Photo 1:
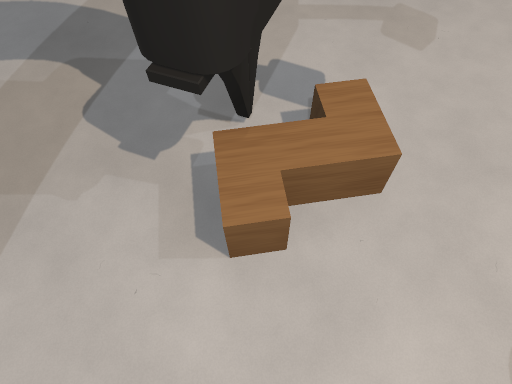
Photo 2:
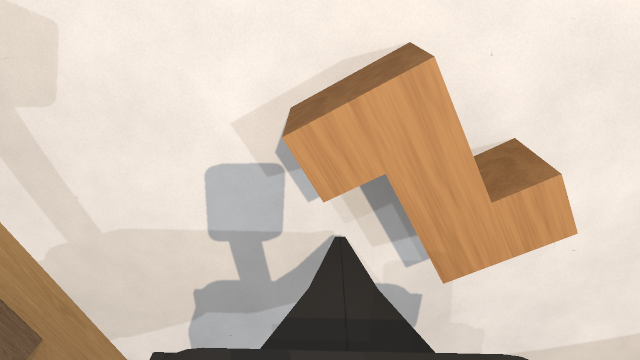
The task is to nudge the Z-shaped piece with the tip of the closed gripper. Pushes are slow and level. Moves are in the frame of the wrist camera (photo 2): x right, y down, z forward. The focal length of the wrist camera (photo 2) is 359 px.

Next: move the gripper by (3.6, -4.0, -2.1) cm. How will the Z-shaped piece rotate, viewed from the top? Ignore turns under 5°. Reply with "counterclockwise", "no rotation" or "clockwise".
counterclockwise

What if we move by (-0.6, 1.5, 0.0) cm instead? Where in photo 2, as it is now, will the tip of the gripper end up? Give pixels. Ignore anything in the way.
(327, 272)
